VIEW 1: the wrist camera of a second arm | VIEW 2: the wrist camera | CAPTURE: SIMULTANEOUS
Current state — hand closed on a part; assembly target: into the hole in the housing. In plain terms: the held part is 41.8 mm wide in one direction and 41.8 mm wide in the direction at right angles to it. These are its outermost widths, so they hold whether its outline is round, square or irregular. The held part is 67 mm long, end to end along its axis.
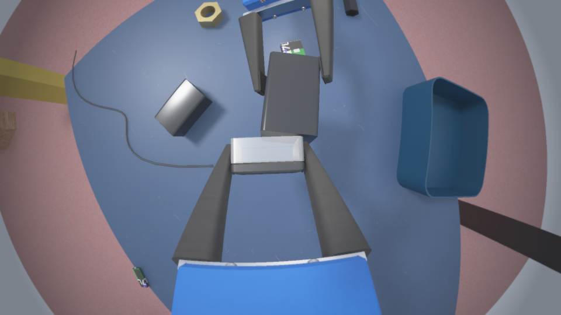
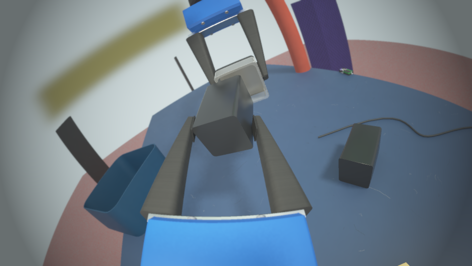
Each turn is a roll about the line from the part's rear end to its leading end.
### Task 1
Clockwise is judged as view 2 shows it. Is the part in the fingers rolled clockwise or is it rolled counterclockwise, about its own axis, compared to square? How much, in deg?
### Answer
Counterclockwise, 26°
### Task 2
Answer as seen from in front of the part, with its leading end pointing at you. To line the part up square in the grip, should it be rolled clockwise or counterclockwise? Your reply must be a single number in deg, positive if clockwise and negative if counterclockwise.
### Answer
-26
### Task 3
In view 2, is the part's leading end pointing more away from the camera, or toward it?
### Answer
Away
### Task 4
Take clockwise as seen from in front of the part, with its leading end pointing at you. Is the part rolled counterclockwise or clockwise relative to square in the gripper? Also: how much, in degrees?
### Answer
Clockwise, 26°
